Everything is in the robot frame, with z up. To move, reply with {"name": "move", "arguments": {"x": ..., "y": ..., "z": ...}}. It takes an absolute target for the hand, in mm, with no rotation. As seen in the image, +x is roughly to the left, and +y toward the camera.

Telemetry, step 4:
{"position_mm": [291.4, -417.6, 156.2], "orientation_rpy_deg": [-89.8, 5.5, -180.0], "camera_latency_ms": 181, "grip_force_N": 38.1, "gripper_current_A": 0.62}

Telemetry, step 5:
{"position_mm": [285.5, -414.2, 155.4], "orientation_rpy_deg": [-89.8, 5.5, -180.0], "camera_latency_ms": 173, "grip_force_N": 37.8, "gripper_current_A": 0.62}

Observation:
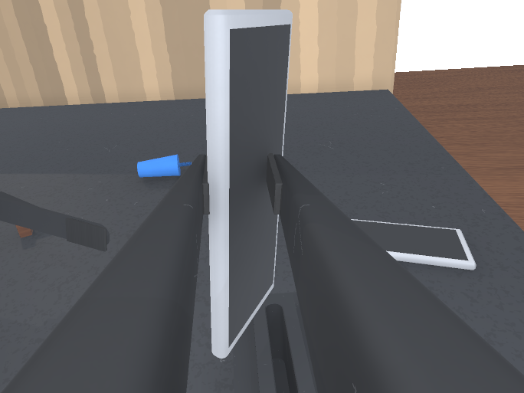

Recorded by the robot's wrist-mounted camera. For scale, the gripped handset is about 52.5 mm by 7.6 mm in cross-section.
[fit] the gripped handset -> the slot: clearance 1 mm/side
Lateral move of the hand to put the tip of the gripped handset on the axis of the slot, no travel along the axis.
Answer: {"name": "move", "arguments": {"x": 269.9, "y": -413.9, "z": 155.4}}
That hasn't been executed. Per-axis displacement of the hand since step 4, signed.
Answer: [-5.9, 3.4, -0.8]
